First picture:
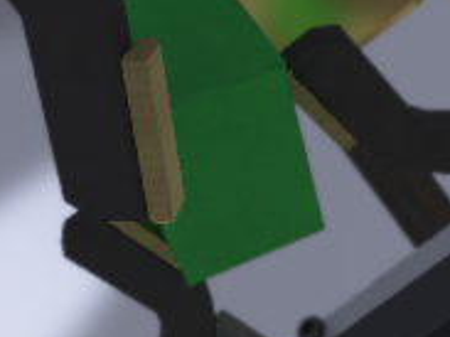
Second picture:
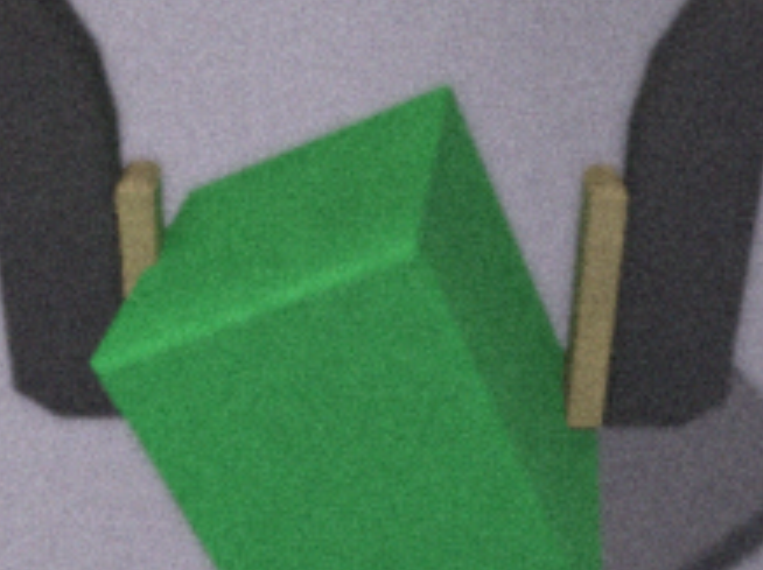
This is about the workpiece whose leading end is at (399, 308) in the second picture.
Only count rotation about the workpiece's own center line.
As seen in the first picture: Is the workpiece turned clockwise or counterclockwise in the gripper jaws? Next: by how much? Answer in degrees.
clockwise, 25 degrees
